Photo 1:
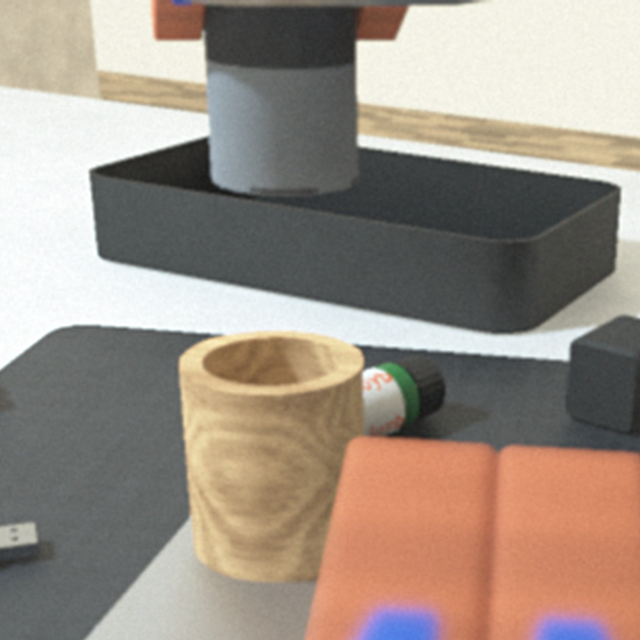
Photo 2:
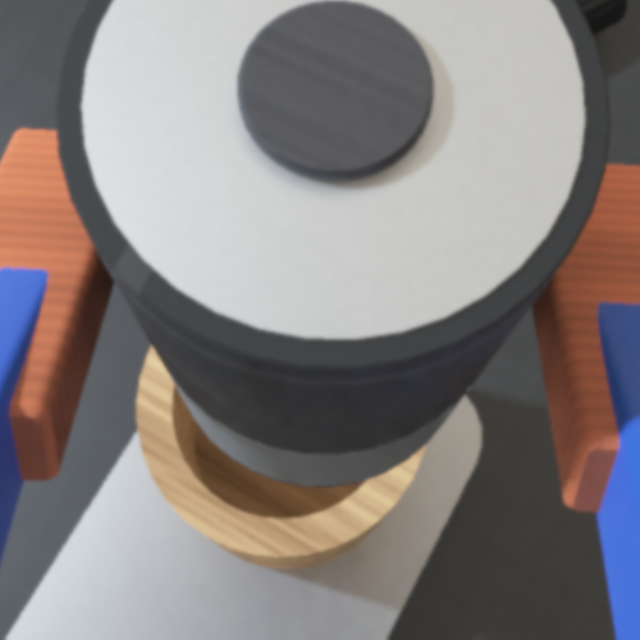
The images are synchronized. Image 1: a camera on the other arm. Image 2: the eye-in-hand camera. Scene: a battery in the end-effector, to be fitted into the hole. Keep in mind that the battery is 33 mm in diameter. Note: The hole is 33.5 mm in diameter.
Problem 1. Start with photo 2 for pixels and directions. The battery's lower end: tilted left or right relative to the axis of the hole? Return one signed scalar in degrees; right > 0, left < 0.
0

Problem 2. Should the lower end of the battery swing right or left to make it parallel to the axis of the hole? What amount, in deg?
0 deg

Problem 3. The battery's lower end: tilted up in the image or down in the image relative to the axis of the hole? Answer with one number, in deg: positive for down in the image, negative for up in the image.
0
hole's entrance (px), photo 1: [272, 360]
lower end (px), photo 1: [286, 179]
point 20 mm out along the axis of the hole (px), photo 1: [268, 280]
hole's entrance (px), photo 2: [284, 402]
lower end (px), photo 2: [321, 335]
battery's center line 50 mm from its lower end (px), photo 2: [331, 164]
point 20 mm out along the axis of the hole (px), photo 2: [281, 375]
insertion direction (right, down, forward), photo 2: [-0.04, 0.36, 0.93]
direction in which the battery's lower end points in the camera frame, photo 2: [-0.04, 0.36, 0.93]
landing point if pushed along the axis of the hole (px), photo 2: [317, 404]
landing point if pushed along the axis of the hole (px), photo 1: [292, 359]

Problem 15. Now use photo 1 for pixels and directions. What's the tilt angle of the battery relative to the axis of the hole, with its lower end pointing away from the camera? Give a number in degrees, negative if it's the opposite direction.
0

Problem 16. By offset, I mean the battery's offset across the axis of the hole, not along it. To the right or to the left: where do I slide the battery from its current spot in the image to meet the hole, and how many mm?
To the left, 5 mm

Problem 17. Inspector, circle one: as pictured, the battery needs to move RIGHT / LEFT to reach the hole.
Left
